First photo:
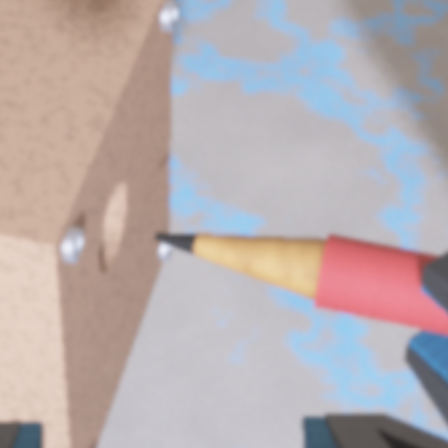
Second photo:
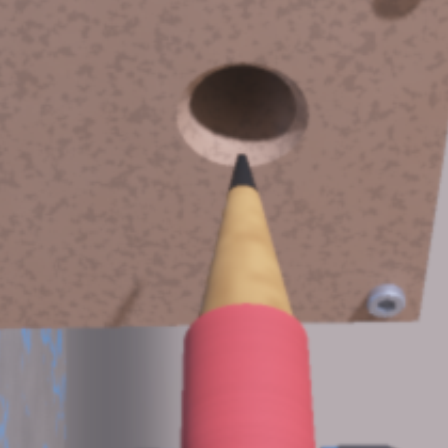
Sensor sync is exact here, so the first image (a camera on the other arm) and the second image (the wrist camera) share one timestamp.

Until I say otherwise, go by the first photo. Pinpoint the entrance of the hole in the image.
(113, 227)

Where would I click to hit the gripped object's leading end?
(155, 236)

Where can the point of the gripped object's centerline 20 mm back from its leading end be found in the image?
(268, 259)

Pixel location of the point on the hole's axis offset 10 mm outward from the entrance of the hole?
(169, 238)

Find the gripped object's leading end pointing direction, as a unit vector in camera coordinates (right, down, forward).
[-0.97, -0.19, 0.14]

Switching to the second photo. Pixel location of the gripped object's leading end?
(241, 157)

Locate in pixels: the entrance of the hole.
(242, 116)

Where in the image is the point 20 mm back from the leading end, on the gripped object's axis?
(244, 278)

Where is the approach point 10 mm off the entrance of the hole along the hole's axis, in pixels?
(243, 169)

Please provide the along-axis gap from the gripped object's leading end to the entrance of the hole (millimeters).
7.6

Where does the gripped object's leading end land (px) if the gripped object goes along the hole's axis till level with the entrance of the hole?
(241, 117)

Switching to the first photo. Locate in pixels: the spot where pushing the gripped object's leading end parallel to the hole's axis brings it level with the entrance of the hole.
(113, 227)

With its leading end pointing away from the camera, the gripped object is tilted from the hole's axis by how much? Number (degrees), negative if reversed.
0
